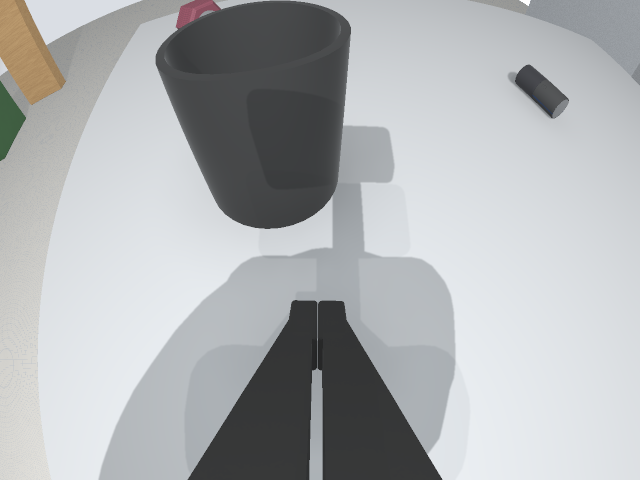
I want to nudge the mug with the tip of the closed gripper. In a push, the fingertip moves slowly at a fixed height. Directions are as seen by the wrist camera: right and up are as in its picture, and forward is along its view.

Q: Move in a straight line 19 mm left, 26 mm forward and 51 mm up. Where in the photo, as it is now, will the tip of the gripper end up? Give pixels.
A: (278, 195)

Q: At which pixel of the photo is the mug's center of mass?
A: (258, 117)

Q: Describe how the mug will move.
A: It slides along with almost no turn.

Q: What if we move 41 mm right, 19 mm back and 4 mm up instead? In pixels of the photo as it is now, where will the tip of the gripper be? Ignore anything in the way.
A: (437, 316)

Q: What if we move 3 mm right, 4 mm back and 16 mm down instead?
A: (325, 357)
